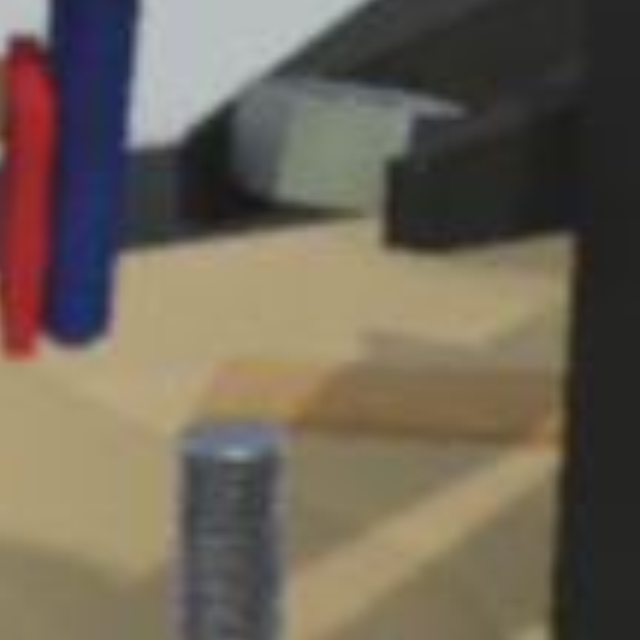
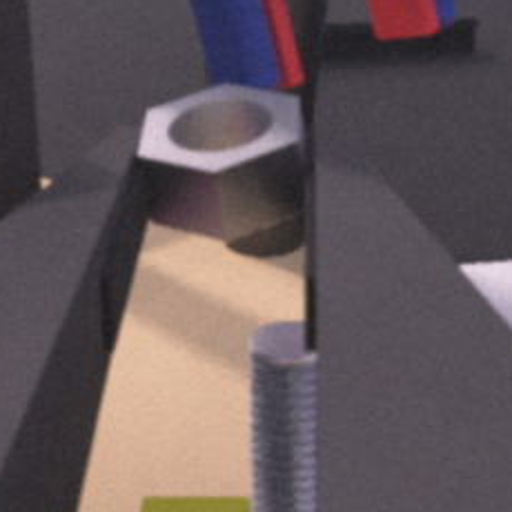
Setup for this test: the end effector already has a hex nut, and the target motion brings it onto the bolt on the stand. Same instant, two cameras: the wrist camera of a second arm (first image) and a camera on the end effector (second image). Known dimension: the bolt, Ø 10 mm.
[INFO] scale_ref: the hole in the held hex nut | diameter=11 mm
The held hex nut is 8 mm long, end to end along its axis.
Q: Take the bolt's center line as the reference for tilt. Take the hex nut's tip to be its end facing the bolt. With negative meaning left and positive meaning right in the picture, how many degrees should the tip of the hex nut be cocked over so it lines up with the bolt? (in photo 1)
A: 10°

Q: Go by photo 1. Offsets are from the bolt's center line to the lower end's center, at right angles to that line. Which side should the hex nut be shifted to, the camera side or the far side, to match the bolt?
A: The camera side, 2.5 mm.

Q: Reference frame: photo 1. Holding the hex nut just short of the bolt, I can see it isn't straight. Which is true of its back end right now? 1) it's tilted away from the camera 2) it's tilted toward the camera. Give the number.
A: 1

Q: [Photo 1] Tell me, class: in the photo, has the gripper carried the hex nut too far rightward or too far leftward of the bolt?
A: It has carried it too far rightward.

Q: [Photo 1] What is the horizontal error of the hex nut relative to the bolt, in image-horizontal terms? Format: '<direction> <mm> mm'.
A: right 8.5 mm

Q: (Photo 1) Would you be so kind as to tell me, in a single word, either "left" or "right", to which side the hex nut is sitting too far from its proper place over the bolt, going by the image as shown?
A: right
